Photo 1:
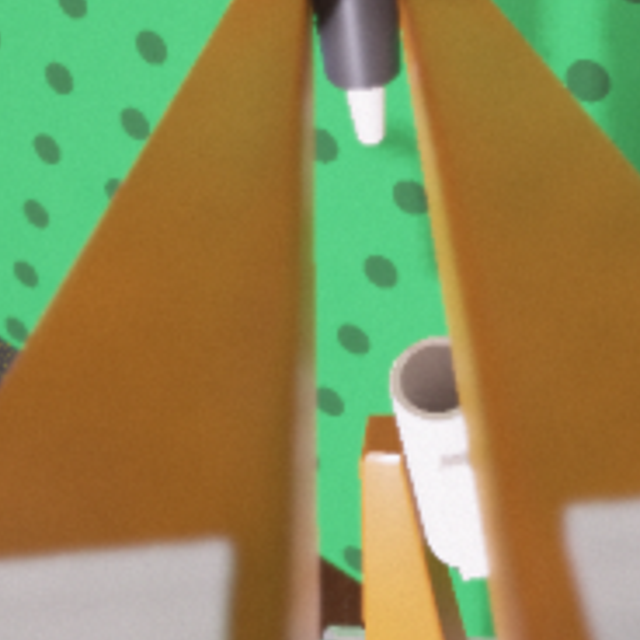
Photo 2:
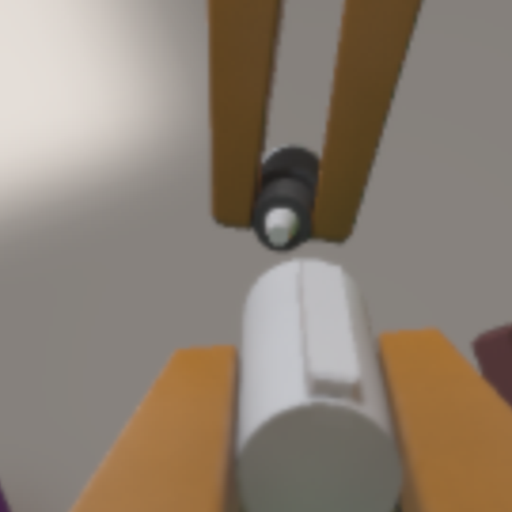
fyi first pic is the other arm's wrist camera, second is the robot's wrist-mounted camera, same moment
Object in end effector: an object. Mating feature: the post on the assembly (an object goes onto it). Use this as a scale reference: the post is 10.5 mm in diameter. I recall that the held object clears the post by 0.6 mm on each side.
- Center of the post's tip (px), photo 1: (371, 135)
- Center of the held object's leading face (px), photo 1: (438, 377)
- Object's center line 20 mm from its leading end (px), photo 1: (454, 452)
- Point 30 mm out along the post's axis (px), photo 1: (391, 305)
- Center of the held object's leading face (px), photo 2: (305, 317)
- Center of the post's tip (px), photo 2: (278, 235)
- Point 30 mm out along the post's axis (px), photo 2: (267, 276)
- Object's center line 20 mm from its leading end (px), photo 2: (310, 382)
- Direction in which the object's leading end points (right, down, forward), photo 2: [-0.05, -0.40, 0.92]
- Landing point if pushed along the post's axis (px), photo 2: (314, 244)
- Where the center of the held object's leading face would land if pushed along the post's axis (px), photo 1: (415, 127)
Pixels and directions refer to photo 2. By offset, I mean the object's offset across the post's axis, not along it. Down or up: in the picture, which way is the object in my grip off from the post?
down
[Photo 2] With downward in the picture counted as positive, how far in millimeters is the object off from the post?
+1.4 mm
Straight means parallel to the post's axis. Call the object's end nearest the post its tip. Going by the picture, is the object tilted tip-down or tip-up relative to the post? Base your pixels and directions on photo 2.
tip-up
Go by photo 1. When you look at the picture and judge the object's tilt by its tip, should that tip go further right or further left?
The tip should go further right.
